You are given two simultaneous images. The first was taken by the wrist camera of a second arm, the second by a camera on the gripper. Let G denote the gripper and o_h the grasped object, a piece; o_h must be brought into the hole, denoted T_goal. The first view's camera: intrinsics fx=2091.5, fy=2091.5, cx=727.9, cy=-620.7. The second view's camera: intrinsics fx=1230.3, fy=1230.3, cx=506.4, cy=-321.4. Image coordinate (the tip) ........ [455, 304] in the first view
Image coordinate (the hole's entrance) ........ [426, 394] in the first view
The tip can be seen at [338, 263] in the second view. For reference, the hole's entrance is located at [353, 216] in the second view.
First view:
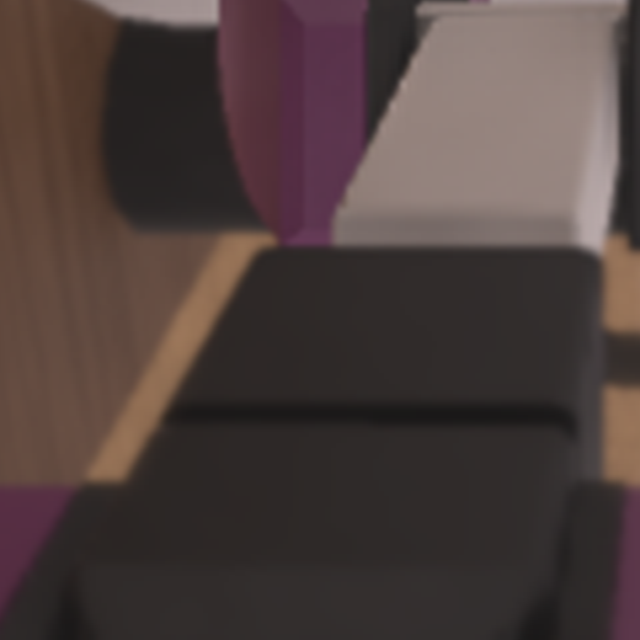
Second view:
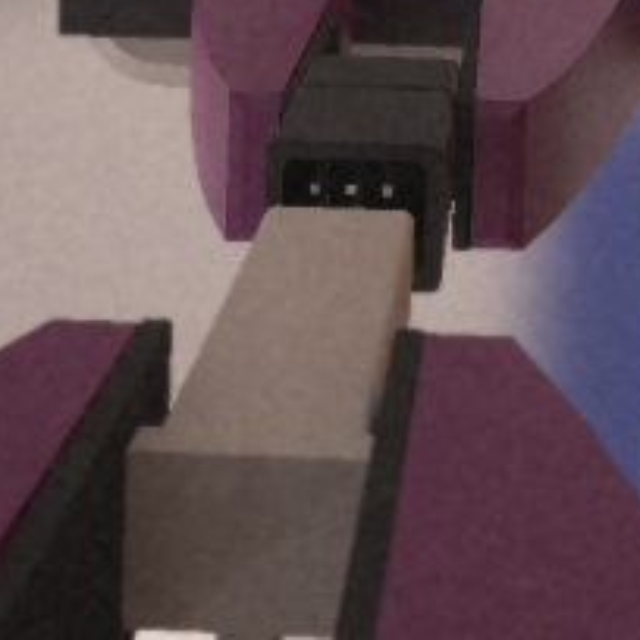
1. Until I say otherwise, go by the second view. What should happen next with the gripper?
It's lined up and straight, so slide it straight in.

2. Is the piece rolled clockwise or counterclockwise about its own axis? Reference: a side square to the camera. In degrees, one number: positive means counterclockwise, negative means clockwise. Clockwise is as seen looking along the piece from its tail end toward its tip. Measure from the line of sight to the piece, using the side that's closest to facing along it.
+16

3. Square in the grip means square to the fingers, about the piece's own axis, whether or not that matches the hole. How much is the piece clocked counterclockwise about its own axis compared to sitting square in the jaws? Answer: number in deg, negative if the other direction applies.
0
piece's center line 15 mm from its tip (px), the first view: [496, 176]
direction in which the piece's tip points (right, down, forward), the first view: [-0.01, 0.00, -1.00]
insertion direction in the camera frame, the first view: [-0.01, 0.00, -1.00]
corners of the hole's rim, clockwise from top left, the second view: [283, 157], [427, 162], [423, 275], [280, 269]
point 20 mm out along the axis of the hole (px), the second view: [311, 349]
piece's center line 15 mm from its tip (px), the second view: [302, 377]
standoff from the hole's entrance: 8.2 mm
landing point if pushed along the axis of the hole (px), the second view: [353, 216]
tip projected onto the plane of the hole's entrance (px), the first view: [426, 394]

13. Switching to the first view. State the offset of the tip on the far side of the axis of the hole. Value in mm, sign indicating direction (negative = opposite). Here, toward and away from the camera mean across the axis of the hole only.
0.0
